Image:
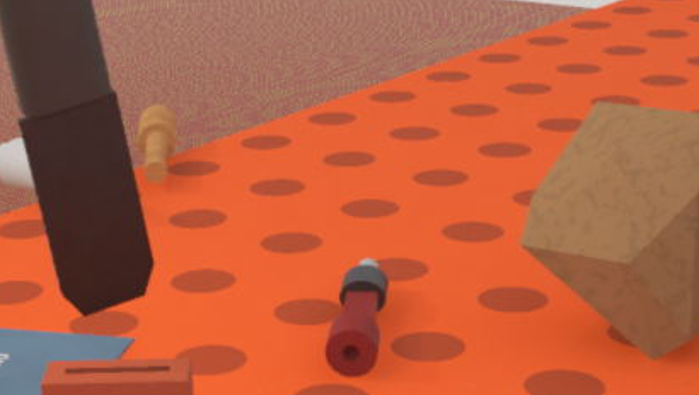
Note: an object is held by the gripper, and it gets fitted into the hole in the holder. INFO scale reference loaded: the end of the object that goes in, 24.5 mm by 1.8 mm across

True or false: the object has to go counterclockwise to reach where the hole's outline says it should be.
False.
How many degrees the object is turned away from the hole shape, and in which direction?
22.7° counterclockwise
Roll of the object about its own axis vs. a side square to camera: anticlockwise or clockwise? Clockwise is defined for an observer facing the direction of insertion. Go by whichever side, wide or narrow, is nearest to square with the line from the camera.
Anticlockwise
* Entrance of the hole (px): [117, 369]
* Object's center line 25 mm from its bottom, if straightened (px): [107, 210]
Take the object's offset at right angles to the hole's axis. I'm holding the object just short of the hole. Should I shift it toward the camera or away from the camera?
I should shift it toward the camera.
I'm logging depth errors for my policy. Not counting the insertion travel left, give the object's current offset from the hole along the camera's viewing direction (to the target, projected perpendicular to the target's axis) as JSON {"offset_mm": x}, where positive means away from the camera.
{"offset_mm": 12.1}
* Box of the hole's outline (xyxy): [64, 365, 170, 373]
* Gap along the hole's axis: 11.9 mm
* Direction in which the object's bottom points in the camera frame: [0.19, 0.92, 0.34]
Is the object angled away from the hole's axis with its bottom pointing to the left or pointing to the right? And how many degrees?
8.2 deg right
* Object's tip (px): [114, 305]
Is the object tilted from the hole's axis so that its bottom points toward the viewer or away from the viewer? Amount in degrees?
8.4 deg away
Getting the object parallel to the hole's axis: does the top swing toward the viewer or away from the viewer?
Away
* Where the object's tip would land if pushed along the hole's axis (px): [117, 350]
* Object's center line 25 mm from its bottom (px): [93, 218]
